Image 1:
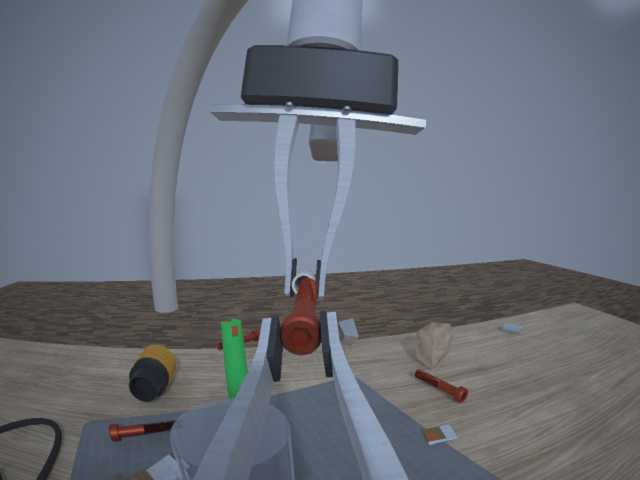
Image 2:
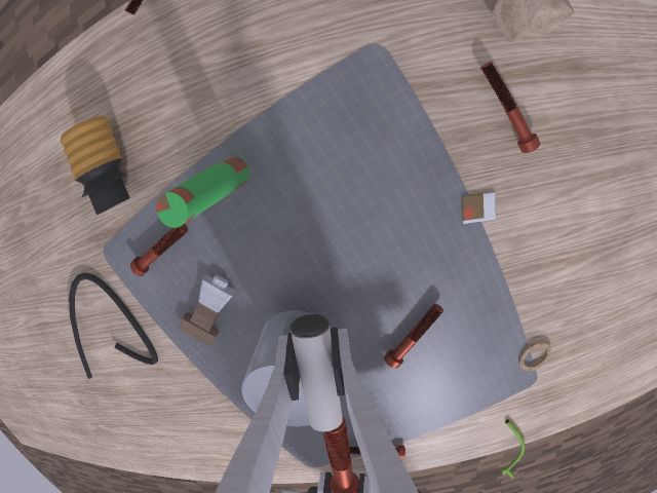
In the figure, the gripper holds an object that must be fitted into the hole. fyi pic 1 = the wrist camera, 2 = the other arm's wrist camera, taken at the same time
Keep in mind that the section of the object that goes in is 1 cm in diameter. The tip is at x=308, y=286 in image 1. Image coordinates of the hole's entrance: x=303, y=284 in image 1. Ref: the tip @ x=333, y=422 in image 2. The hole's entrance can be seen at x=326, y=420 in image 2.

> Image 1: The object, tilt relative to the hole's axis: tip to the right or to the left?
right
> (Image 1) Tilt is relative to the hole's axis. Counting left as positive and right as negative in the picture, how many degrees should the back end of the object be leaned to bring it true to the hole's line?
-1.5°
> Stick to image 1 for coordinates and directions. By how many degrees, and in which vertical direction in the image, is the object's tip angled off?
11.9° up
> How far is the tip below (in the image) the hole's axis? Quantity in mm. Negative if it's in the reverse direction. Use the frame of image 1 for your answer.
+0.6
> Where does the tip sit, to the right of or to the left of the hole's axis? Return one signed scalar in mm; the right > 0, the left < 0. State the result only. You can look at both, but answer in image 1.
+2.6
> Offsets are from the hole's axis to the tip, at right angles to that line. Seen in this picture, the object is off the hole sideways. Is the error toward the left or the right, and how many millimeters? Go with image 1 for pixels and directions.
Toward the right, 2.6 mm
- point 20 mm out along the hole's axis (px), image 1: x=302, y=288
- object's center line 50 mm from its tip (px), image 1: x=302, y=322
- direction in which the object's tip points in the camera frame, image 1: [0.01, -0.16, 0.99]
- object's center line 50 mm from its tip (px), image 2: x=343, y=477
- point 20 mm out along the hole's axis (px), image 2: x=332, y=453
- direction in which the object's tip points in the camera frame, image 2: [-0.11, -0.90, -0.43]
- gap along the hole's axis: 1.8 mm
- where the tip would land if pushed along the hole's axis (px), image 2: x=332, y=419
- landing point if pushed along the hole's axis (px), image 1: x=308, y=286
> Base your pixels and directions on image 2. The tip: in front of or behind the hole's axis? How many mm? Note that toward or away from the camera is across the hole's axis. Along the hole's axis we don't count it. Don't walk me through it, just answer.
behind, 0.2 mm
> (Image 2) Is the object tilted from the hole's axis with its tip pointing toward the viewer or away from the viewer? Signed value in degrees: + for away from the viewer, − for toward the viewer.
-12.0
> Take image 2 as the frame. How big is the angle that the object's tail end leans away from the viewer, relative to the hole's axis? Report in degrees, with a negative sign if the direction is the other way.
+12.0
